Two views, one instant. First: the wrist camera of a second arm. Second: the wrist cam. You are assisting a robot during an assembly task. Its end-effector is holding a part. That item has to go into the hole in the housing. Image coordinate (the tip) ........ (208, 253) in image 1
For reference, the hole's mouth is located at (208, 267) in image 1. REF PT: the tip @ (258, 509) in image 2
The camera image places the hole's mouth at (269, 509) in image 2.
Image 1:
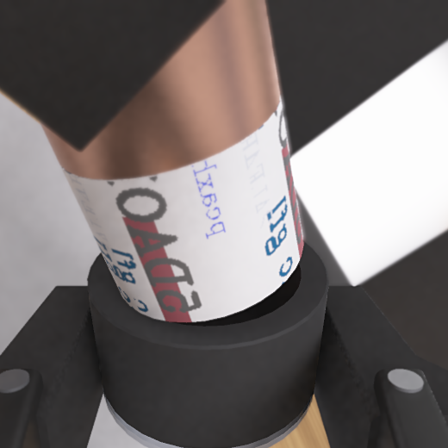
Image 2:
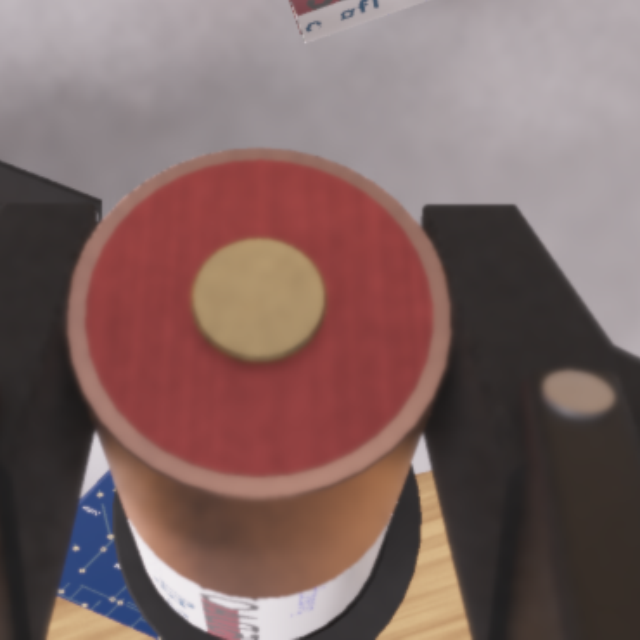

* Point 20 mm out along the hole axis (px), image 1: (207, 163)
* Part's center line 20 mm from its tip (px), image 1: (176, 151)
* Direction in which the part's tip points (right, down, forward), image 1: [0.24, 0.77, 0.59]
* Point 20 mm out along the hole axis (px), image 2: (292, 502)
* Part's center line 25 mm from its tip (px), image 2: (258, 445)
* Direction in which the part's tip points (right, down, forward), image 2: [0.01, 0.58, 0.81]
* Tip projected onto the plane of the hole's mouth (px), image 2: (254, 510)
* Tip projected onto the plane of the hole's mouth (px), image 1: (208, 273)

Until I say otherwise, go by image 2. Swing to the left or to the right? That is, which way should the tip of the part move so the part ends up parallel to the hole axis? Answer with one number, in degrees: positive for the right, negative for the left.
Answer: -7

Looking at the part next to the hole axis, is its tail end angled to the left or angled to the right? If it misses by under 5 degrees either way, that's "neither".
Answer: Left

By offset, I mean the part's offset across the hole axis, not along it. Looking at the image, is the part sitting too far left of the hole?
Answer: Yes

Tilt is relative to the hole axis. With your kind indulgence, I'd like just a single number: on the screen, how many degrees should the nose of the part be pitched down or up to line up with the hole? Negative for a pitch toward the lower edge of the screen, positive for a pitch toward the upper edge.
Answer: +13°

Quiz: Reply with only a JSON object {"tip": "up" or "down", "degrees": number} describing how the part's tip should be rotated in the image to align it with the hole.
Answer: {"tip": "up", "degrees": 13}
